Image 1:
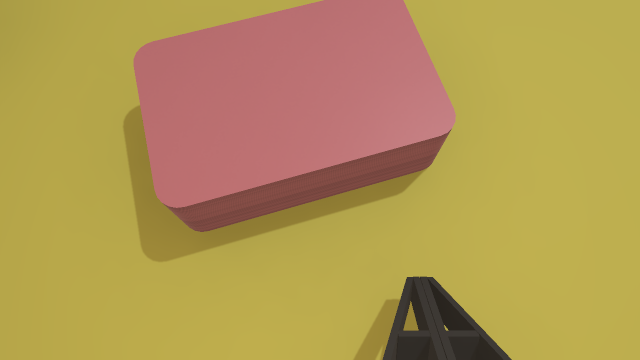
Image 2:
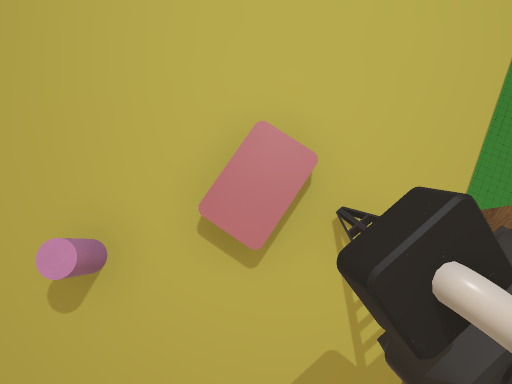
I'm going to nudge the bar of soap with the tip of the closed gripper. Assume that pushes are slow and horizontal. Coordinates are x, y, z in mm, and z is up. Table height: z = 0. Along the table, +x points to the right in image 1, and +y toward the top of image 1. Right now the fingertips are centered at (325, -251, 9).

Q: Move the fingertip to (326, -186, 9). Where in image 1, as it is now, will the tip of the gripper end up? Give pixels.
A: (403, 86)

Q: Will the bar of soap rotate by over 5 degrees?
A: Yes.
